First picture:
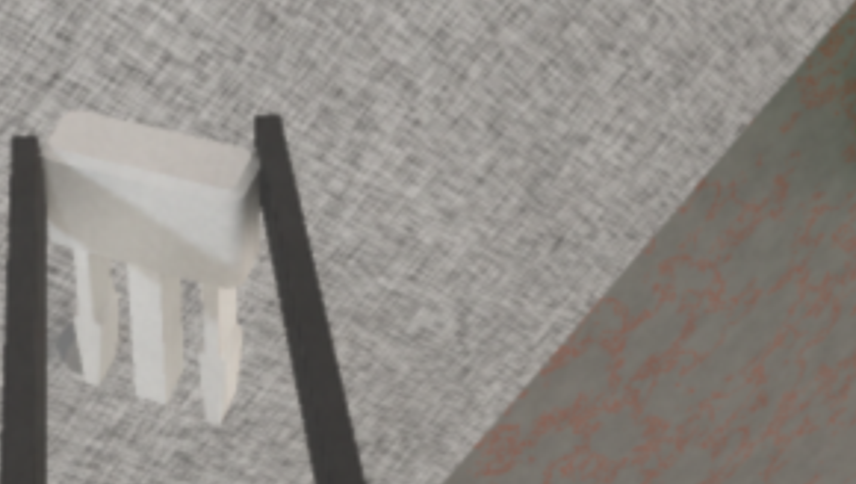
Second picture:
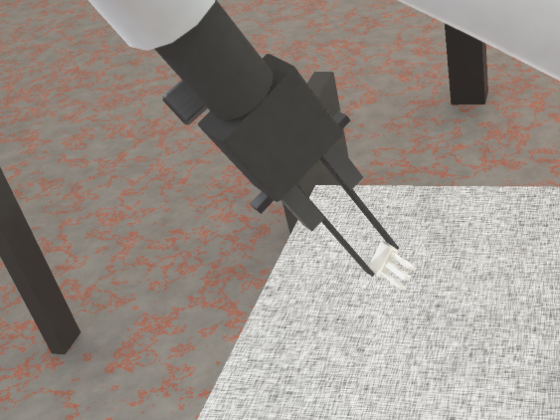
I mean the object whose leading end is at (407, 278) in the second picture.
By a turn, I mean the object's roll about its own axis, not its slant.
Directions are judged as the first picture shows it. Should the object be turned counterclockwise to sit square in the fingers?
Yes
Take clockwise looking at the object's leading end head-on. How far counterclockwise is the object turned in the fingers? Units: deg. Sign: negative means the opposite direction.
25
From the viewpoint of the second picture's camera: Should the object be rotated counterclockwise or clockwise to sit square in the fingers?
Clockwise
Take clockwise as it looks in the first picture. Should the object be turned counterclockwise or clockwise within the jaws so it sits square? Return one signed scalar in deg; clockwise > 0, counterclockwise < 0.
-25
